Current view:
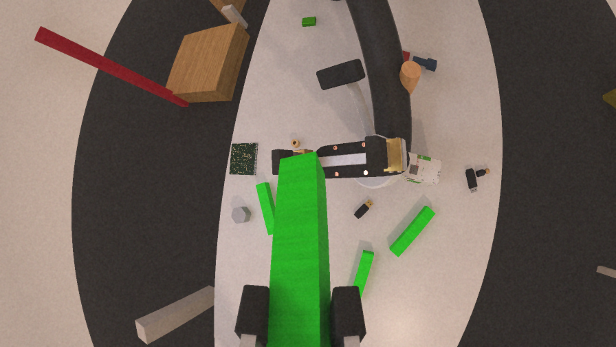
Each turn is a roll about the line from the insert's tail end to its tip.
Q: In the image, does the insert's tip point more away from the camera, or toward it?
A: away

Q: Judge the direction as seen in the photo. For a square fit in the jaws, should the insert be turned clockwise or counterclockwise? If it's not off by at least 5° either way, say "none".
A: clockwise

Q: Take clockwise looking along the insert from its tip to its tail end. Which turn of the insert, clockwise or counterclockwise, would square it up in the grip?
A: counterclockwise

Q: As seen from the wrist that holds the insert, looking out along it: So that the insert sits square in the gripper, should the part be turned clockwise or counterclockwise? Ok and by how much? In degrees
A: clockwise, 17°

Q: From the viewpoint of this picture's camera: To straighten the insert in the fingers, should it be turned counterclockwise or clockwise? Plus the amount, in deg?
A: clockwise, 17°
